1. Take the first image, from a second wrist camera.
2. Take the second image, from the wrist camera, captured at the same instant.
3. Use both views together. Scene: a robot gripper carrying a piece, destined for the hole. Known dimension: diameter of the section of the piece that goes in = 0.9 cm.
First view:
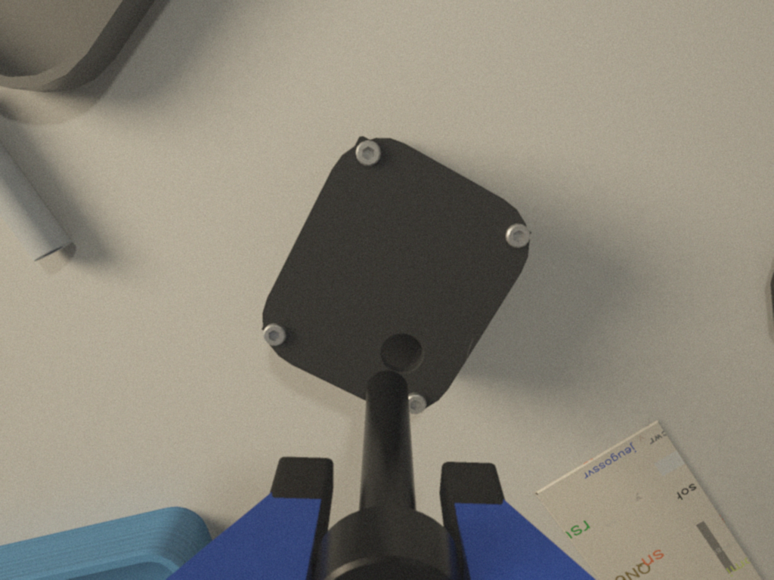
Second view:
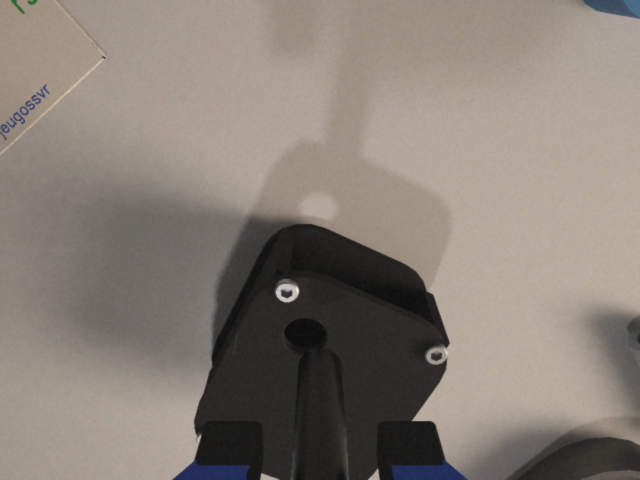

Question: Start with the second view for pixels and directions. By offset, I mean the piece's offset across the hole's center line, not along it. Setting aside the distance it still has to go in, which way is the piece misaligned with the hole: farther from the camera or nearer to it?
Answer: Nearer
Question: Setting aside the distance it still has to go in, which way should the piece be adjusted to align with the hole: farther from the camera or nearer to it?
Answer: Farther
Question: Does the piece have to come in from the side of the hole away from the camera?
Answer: No
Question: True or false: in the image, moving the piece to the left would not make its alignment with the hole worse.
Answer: True
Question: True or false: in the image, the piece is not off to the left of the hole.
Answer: True
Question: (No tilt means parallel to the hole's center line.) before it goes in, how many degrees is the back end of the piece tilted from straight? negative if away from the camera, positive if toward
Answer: +5°
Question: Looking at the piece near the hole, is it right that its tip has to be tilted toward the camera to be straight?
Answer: Yes
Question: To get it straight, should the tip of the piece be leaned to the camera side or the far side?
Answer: Lean it 5° to the camera side.
